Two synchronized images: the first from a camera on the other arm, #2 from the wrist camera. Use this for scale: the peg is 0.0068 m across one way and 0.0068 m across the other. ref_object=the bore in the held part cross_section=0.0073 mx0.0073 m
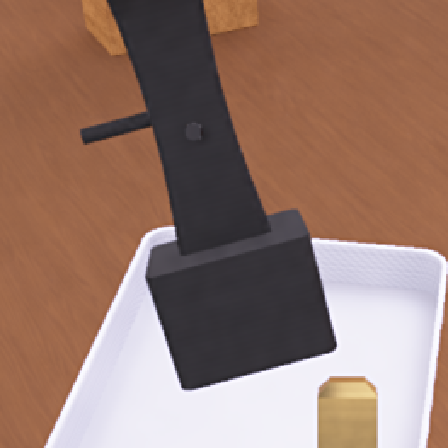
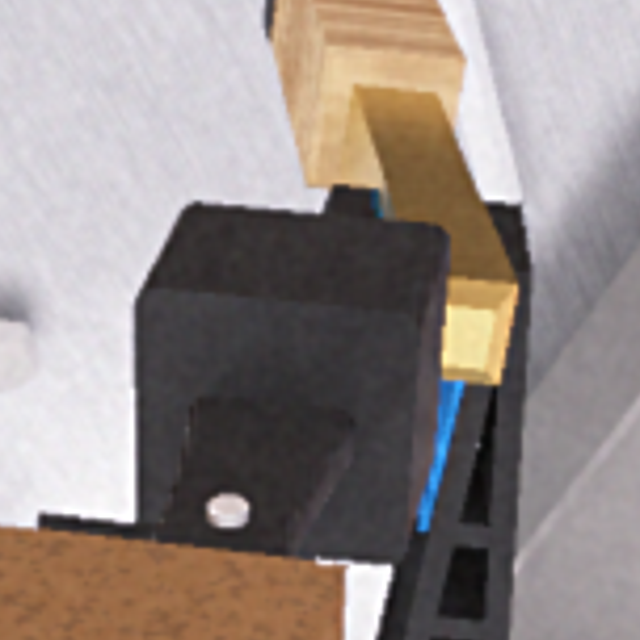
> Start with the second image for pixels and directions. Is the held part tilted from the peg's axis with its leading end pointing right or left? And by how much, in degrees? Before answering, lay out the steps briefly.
Leading end at x=309, y=337
30 mm back along its center line: x=209, y=584
If it were straight, that would be at x=349, y=523
The difference has a component of 153.3 px left
At about 18.31 px/mm, that's 153.3 / 18.31 = 8.4 mm
Its rear end leans asin(8.4 / 30) = 16° that way, so its leading end points right
Answer: Right, 16 degrees

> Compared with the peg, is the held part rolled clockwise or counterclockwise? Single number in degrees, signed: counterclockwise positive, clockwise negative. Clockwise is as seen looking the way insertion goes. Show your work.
Across its leading end, its midline runs from x=178, y=324 to x=443, y=351
Matched to the peg, that would run from x=179, y=311 to x=441, y=364
So it's rolled about 6° counterclockwise
Answer: +6

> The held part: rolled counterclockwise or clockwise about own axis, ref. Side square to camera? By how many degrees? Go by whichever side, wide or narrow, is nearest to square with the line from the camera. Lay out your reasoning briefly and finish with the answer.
Across its leading end, its midline runs from x=178, y=324 to x=443, y=351
Square to the camera, that would run from x=185, y=286 to x=434, y=388
So it's rolled about 18° counterclockwise
Answer: Counterclockwise, 18 degrees

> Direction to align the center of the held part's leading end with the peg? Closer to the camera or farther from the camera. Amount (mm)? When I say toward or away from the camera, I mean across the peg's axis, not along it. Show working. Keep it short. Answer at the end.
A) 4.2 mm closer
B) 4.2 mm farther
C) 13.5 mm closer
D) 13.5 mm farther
The second image: leading end at x=309, y=337, peg at x=460, y=337
The first image: leading end at x=256, y=350, peg at x=347, y=379
Let g be the gap along the axis, d the offset away from the second image's camera, and s the offset to the right in the second image
s ≈ -9.1 mm
In the second image it looks -3.4 mm out along the axis: 0.35 g + 0.93 d + 0.07 s = -3.4
In the first image it looks 3.2 mm out along the axis: 0.99 g - 0.15 d + 0.07 s = 3.2
Solving: g = 3.2 mm, d = -4.2 mm
Answer: B

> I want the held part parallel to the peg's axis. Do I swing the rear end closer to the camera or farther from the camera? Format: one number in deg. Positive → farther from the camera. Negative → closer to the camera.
-3

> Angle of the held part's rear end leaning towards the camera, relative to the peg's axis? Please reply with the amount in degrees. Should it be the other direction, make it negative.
-3
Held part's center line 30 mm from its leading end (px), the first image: x=175, y=64
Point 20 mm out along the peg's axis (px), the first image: x=347, y=192
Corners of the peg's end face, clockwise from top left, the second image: x=435, y=304, x=495, y=311, x=484, y=369, x=424, y=363
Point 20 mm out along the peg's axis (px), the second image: x=500, y=452
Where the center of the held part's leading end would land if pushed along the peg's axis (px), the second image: x=306, y=320
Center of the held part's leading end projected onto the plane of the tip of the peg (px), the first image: x=257, y=379

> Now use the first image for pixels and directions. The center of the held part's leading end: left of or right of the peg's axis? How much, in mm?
Left, 10.1 mm

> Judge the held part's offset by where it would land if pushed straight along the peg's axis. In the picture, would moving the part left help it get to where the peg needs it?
No
